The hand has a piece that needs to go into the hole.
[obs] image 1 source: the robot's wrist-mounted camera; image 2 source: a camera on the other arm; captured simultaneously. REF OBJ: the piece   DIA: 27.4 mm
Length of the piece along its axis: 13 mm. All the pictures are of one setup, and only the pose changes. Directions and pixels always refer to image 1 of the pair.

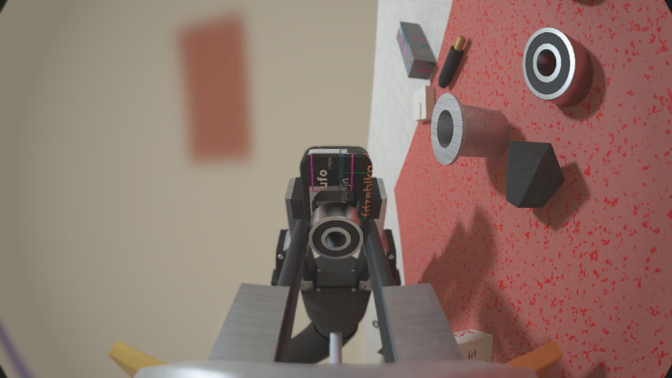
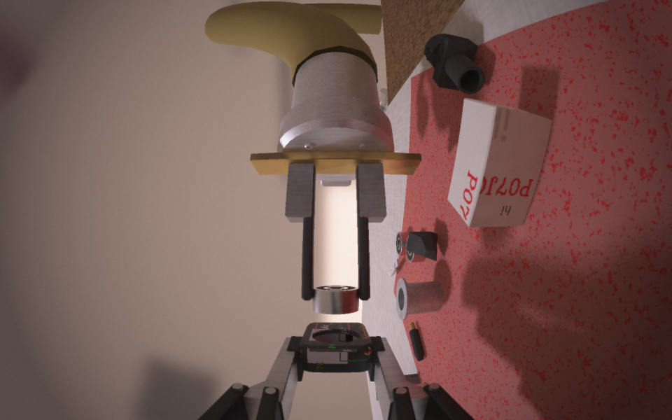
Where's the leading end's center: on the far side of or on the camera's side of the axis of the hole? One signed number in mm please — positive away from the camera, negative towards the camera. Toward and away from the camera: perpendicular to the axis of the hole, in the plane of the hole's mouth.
0.0
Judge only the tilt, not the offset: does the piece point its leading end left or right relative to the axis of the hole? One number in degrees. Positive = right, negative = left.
0
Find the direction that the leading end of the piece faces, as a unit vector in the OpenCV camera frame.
[0.00, -0.46, 0.89]

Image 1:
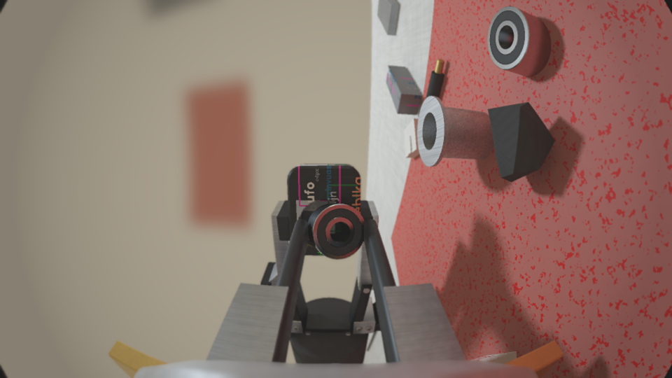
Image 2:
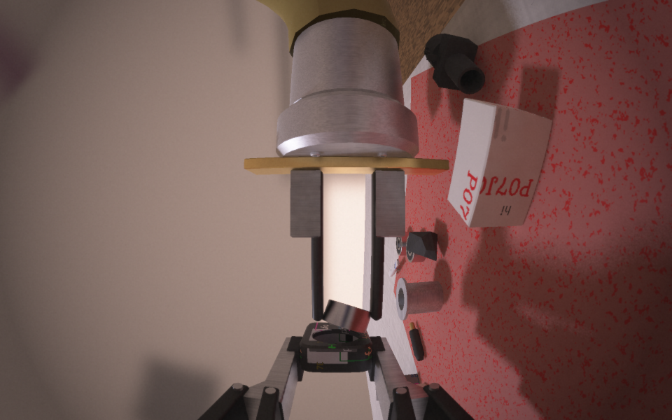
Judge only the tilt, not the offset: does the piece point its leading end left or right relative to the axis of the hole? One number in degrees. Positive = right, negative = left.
-17
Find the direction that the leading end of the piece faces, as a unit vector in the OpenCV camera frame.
[-0.32, 0.03, 0.95]

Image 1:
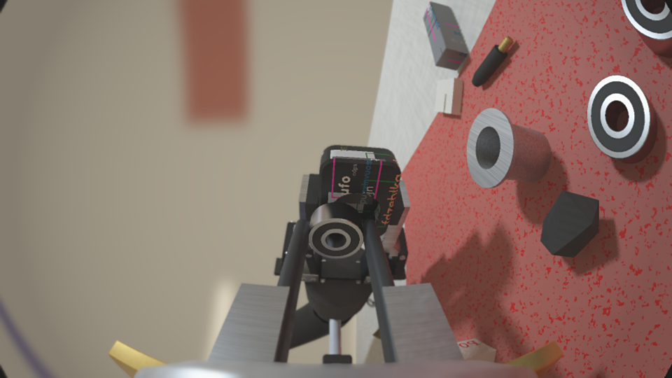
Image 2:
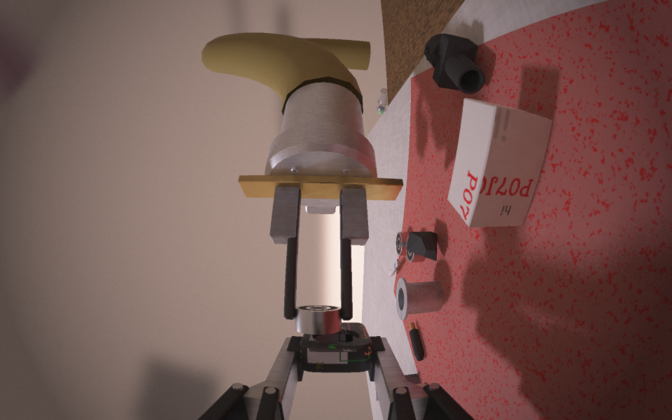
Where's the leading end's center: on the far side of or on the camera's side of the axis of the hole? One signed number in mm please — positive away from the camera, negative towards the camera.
1.6
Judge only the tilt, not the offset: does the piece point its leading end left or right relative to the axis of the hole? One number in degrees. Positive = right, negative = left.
0
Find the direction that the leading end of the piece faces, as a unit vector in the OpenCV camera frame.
[0.01, -0.52, 0.85]

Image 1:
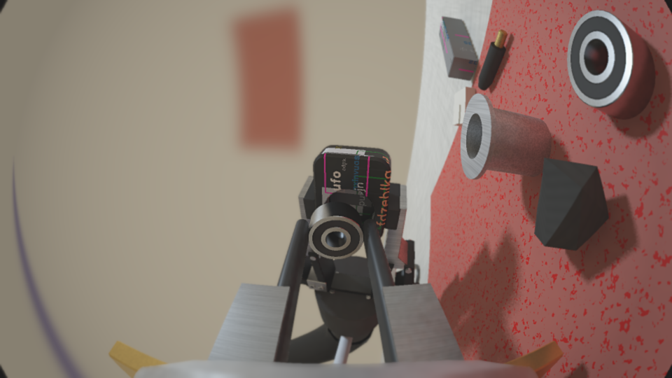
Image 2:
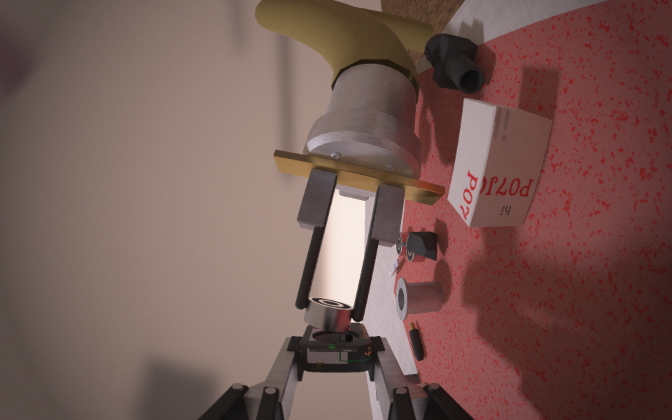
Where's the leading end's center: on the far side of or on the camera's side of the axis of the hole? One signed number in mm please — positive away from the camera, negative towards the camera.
4.2
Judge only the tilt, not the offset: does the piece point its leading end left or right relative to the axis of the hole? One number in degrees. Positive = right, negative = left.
-12
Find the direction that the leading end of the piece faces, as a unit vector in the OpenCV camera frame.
[0.00, -0.46, 0.89]
